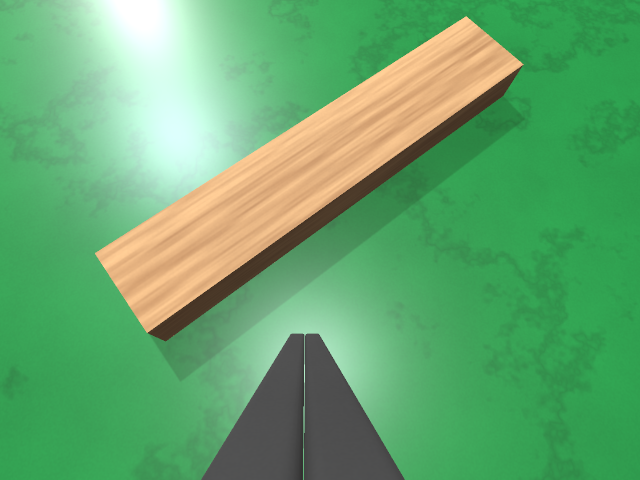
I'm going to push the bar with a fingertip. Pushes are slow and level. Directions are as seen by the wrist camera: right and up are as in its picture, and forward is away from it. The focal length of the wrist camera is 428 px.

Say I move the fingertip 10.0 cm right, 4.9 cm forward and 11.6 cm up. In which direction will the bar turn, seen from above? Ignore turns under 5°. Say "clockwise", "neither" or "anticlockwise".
neither
